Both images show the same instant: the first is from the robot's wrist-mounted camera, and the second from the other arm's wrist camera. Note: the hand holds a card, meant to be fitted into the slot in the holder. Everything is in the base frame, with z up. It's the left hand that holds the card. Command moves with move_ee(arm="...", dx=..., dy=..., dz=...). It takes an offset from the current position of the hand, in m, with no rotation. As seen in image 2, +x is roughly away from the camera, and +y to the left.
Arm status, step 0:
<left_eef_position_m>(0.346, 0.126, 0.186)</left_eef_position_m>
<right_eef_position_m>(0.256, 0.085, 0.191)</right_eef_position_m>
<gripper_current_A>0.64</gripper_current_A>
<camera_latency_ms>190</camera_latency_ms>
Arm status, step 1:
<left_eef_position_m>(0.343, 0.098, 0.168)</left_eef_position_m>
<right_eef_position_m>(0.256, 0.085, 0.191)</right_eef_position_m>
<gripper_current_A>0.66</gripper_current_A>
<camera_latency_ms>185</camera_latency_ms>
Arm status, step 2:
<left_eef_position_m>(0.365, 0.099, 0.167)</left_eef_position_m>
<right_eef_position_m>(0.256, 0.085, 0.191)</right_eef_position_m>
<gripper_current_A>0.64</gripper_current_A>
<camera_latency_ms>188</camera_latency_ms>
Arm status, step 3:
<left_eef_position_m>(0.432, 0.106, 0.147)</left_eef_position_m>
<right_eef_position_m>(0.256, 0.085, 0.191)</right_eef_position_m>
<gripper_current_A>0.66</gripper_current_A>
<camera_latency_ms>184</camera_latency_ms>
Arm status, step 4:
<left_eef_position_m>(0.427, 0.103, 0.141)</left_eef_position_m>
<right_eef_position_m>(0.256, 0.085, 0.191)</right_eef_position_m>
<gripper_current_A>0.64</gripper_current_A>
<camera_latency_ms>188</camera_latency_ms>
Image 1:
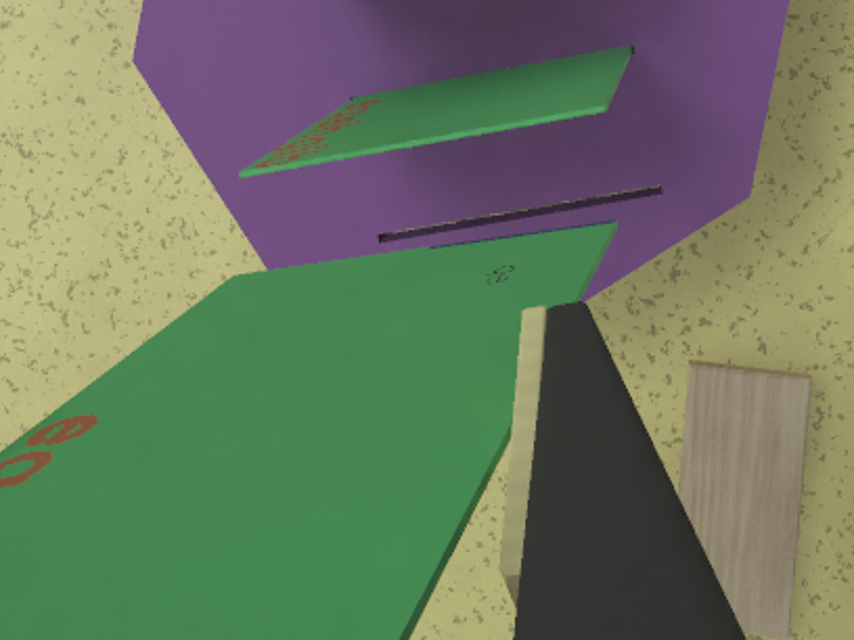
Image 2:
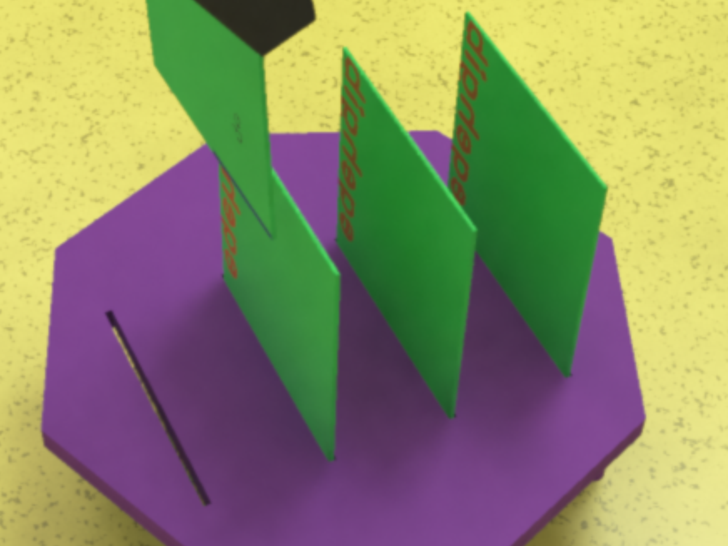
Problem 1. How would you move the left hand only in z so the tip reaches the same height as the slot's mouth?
move_ee(arm="left", dx=0.000, dy=0.000, dz=-0.063)
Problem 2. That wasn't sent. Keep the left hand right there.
move_ee(arm="left", dx=0.000, dy=0.000, dz=0.000)
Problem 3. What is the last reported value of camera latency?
188 ms
